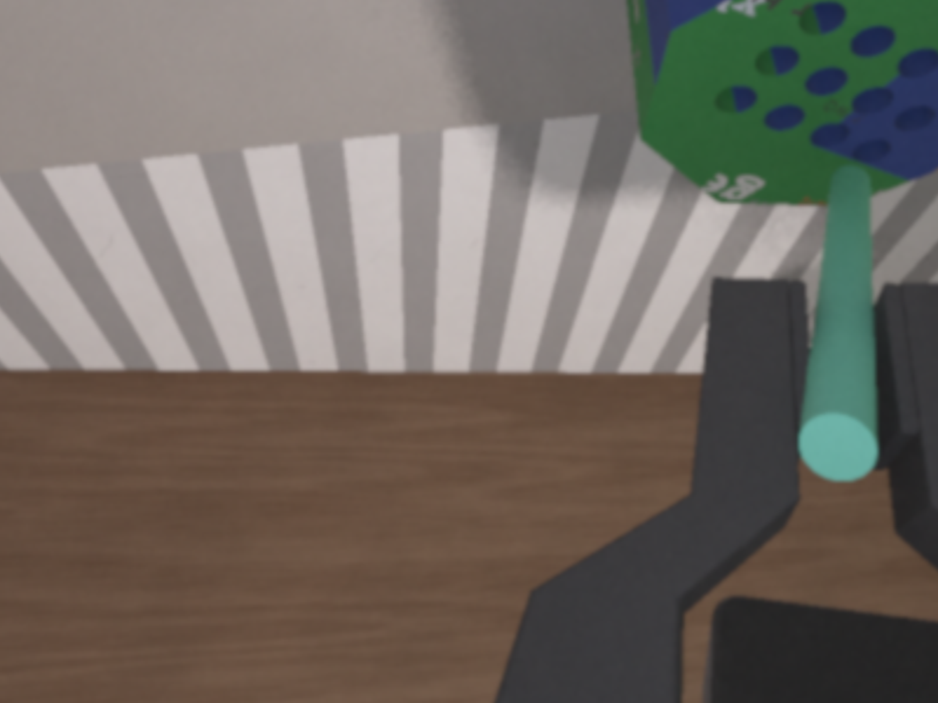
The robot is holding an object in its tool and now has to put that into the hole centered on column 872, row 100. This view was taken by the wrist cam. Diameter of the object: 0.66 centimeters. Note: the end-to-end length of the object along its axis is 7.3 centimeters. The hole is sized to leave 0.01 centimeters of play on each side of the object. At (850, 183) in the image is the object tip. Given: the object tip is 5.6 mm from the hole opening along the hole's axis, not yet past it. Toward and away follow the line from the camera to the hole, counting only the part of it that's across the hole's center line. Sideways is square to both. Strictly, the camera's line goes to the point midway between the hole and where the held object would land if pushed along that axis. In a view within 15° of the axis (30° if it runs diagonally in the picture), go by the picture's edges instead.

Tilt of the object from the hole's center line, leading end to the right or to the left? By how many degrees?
5° right
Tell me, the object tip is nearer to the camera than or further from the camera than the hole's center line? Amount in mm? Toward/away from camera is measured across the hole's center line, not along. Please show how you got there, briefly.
Leading end at (850, 183), hole at (872, 100)
Gap along the axis ≈ 5.6 mm
Pushed straight in, it lands at (842, 157)
Its miss has a component of 46.2 px further from the camera
Scale that way ≈ 3.41 px/mm
Offset = 46.2 / 3.41 = 13.5 mm
So: 13.5 mm further
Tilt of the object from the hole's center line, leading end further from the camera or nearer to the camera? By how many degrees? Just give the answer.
41° further
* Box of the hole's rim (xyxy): [851, 87, 893, 114]
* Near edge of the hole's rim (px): (868, 88)
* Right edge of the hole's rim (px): (893, 94)
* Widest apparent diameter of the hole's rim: 44 px
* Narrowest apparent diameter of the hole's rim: 25 px
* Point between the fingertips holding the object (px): (833, 311)
